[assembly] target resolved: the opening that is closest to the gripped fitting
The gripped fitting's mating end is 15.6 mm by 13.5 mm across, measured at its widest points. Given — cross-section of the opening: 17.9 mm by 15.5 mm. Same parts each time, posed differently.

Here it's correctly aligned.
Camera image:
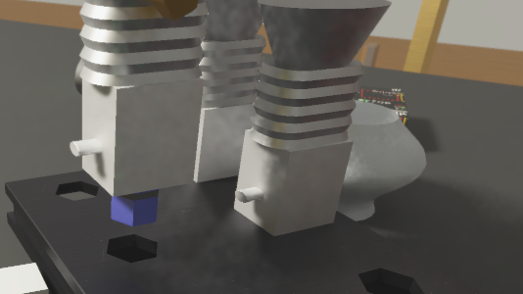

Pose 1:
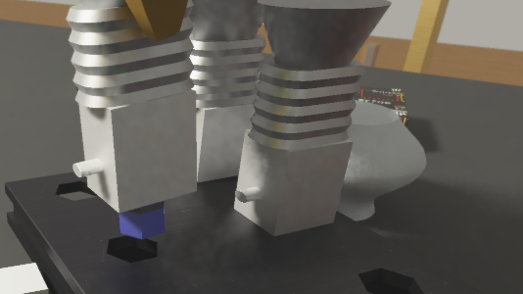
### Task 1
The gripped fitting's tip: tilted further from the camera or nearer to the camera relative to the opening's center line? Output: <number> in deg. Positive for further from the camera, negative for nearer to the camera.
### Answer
0
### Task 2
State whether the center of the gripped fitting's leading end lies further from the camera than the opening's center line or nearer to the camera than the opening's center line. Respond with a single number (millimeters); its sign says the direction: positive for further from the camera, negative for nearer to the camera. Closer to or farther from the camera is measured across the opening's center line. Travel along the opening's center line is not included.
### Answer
1.5
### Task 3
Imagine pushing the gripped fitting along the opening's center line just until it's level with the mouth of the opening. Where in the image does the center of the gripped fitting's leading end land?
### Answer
(142, 246)
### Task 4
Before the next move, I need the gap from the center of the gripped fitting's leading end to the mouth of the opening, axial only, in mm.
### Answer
6.5

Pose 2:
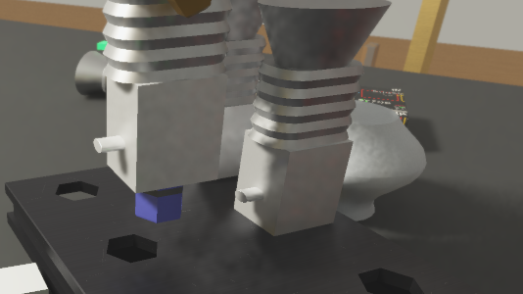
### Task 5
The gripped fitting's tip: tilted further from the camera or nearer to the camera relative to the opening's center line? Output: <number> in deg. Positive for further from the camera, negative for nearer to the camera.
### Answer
1
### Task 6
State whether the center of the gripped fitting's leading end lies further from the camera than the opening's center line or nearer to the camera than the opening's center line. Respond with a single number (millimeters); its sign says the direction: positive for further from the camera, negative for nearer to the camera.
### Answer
1.7
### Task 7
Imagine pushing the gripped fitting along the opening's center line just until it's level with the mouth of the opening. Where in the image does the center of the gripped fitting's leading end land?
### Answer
(156, 246)
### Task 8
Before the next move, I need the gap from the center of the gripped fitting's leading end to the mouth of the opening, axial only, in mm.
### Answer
12.3

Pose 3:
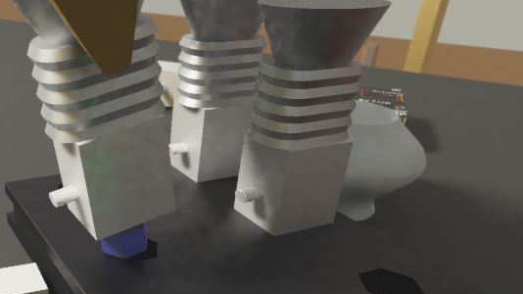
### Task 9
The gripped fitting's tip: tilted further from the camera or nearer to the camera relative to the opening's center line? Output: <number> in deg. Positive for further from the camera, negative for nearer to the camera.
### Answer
6
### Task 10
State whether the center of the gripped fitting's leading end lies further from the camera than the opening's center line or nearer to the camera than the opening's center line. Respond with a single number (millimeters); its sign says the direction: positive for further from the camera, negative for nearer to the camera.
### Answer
-1.0
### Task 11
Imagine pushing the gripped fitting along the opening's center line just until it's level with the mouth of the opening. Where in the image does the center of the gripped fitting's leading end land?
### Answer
(125, 249)
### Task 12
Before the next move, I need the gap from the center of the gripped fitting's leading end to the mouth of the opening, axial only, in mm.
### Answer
1.6

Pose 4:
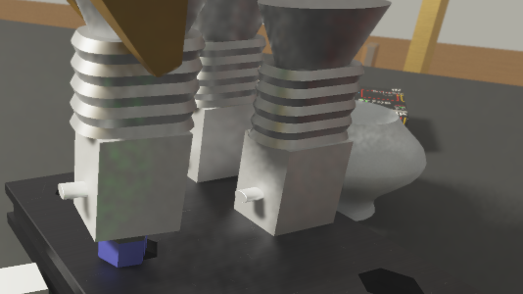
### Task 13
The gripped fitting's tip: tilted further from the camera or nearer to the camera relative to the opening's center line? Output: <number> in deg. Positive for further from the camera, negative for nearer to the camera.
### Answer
3
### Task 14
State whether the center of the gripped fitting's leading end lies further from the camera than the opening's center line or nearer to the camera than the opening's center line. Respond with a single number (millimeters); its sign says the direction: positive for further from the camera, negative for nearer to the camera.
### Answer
-4.9
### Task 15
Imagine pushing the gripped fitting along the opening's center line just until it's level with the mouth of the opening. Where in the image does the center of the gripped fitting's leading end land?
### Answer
(122, 255)
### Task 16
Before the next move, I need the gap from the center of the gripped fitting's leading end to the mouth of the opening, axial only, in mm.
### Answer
0.6

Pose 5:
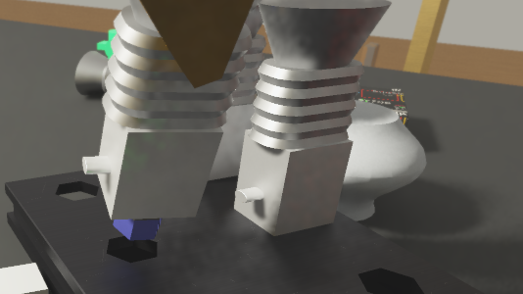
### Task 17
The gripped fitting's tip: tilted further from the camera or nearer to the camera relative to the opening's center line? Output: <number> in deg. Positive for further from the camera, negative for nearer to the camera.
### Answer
14
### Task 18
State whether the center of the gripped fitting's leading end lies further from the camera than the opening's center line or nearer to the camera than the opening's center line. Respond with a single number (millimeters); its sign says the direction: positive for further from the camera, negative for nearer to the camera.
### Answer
3.5
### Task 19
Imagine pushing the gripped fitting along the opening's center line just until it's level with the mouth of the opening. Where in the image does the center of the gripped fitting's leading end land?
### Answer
(135, 242)
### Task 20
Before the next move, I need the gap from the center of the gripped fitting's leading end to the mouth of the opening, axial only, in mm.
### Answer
6.1

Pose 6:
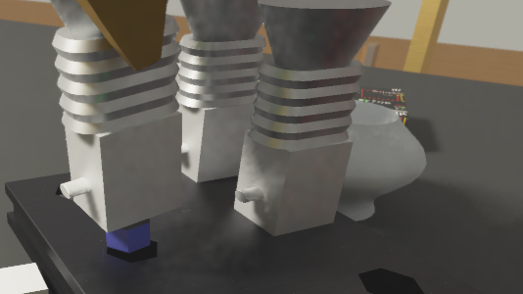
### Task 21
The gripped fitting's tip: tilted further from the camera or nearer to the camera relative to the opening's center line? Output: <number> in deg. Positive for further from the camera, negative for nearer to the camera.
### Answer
5
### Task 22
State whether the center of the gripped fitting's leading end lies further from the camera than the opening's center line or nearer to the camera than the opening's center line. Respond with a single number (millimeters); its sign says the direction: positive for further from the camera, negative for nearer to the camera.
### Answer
2.5
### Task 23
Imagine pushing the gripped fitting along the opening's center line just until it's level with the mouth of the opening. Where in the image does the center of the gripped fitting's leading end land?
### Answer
(128, 243)
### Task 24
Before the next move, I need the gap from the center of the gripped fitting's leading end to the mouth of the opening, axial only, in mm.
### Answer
1.5

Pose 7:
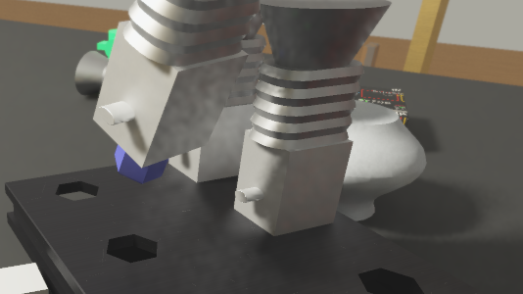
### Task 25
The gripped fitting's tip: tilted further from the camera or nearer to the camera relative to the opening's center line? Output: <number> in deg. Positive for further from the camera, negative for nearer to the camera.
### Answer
17
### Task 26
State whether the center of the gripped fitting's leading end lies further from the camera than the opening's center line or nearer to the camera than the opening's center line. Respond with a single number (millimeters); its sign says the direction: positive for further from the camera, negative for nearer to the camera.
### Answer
5.4
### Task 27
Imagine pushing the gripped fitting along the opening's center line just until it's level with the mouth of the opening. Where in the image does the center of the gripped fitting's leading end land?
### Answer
(133, 239)
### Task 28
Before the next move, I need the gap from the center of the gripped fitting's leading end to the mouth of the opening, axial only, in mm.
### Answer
25.0
